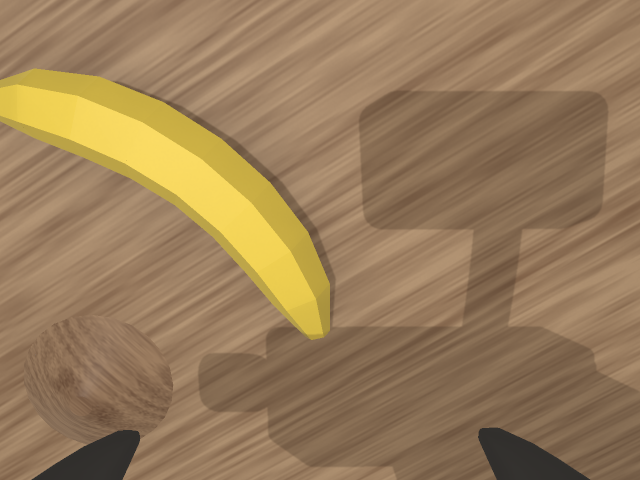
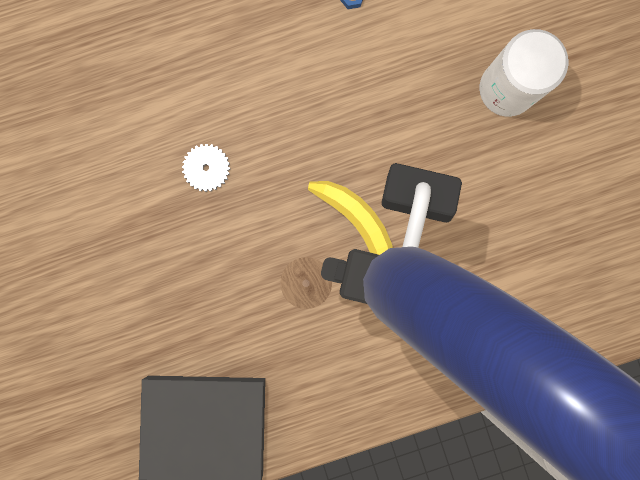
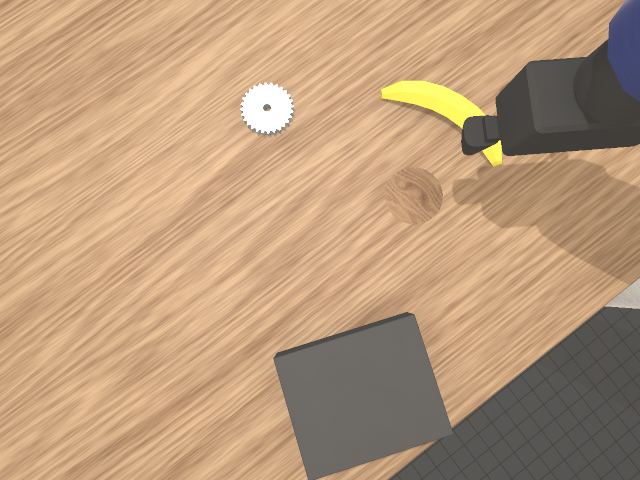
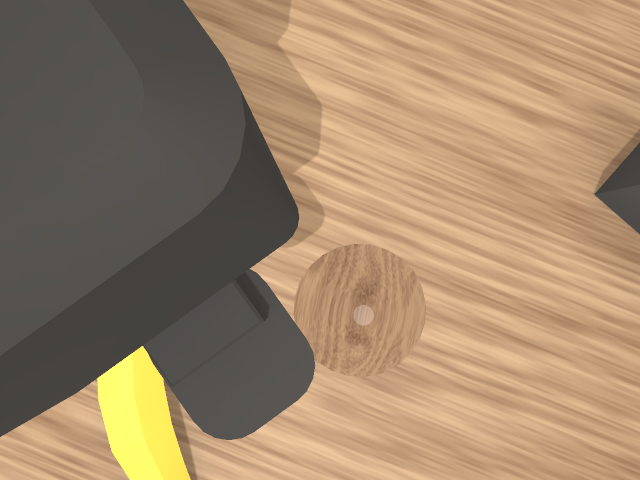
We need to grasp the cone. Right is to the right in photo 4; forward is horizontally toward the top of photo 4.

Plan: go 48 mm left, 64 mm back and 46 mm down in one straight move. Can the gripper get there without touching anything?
No
